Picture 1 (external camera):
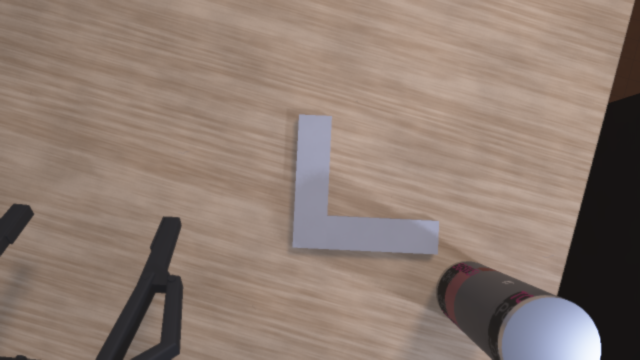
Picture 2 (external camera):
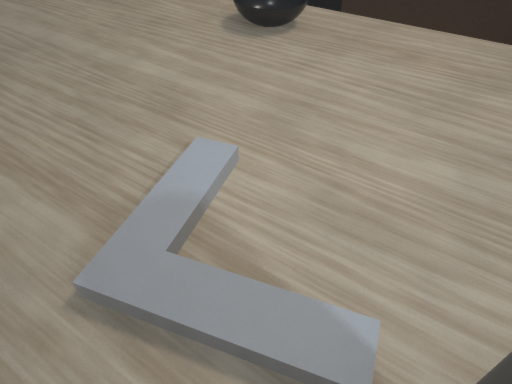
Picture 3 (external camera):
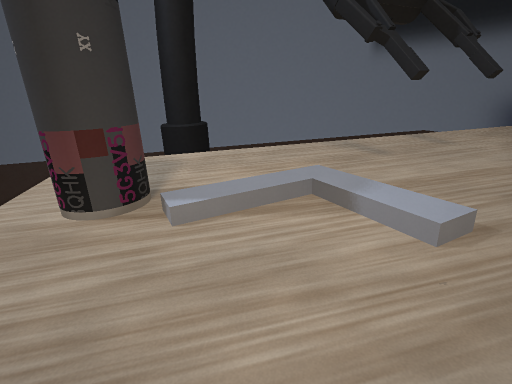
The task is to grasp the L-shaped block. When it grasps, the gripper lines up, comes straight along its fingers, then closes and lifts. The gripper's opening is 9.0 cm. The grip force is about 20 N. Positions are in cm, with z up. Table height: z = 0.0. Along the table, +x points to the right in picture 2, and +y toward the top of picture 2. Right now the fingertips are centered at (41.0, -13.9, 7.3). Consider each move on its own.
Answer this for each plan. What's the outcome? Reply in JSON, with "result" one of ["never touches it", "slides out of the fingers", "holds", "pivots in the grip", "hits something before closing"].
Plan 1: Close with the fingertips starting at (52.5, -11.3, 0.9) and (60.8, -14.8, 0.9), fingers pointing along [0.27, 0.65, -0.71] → {"result": "holds"}
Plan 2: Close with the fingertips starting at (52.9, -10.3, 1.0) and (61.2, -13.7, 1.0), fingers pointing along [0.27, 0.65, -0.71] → {"result": "holds"}
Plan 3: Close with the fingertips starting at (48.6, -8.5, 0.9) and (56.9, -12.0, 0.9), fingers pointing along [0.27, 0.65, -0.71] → {"result": "hits something before closing"}
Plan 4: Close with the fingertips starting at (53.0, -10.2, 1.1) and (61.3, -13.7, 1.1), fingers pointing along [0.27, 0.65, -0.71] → {"result": "holds"}
